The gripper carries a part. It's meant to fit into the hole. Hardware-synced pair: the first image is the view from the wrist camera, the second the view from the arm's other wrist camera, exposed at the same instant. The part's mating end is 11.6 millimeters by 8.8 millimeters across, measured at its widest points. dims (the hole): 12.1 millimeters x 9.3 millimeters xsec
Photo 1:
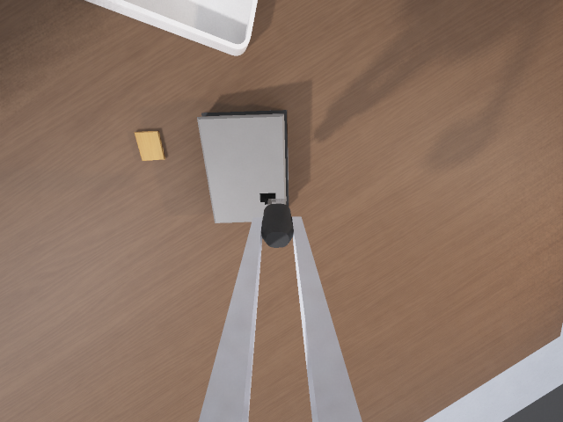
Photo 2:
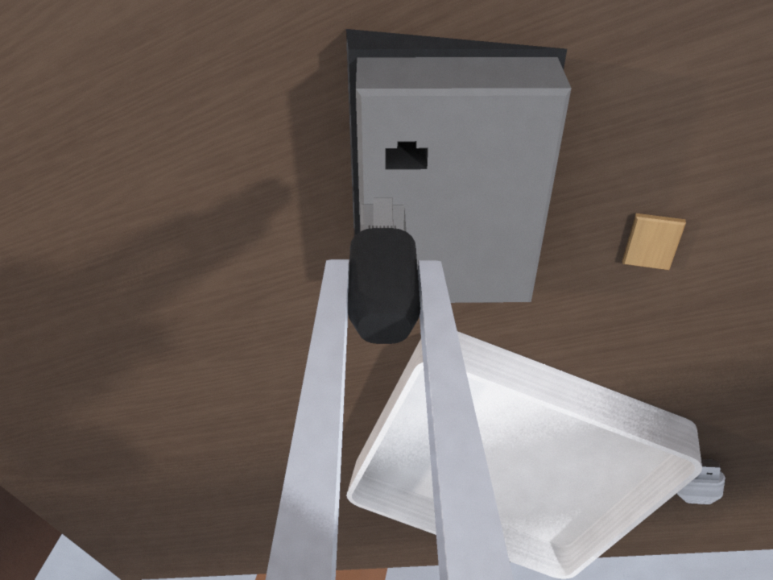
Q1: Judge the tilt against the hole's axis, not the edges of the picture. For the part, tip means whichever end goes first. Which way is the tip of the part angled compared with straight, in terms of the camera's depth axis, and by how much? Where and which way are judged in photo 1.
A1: Toward the camera, 2°
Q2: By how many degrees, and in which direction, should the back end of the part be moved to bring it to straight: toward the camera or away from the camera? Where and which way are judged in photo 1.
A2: 2°, toward the camera
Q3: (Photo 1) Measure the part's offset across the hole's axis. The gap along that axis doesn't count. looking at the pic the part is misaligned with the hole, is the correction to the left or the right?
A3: to the left
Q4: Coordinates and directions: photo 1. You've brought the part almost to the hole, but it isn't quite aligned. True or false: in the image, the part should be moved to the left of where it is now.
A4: True
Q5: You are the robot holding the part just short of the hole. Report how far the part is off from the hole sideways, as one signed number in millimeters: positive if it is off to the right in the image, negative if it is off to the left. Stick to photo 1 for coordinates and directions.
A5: +6.7 mm
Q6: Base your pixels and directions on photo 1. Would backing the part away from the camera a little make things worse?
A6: No
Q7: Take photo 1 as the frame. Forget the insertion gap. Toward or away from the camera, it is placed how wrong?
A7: Too much toward the camera
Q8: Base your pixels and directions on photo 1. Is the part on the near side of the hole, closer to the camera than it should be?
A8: Yes
